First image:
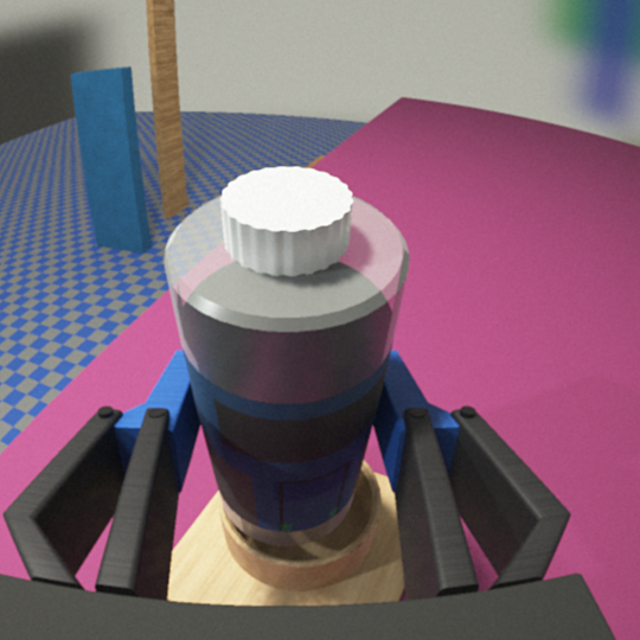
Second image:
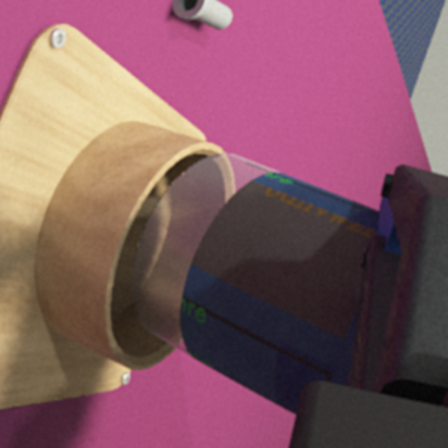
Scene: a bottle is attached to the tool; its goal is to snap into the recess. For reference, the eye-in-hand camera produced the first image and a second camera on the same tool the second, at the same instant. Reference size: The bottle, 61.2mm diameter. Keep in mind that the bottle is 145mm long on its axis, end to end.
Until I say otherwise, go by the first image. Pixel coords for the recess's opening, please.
[300, 494]
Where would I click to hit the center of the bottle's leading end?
[286, 485]
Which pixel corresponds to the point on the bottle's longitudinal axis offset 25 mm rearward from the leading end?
[286, 459]
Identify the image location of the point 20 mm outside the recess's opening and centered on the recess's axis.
[301, 468]
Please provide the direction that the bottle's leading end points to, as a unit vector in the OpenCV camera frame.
[0.00, 0.71, 0.70]
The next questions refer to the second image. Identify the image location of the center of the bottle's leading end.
[196, 245]
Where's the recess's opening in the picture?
[178, 259]
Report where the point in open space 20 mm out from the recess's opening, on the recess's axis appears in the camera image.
[233, 281]
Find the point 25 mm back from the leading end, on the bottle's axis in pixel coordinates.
[261, 276]
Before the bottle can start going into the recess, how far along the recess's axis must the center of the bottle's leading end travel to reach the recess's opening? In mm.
5 mm
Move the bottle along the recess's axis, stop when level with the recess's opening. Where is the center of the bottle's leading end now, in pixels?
[183, 240]
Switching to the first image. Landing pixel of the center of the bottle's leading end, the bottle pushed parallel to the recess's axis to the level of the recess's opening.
[286, 491]
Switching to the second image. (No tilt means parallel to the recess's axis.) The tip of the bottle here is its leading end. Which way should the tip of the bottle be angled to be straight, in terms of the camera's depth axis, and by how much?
Toward the camera, 8°
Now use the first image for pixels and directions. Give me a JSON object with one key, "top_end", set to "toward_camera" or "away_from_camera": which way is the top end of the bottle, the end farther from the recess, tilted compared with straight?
{"top_end": "toward_camera"}
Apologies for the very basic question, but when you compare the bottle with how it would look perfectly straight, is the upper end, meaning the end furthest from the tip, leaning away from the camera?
No
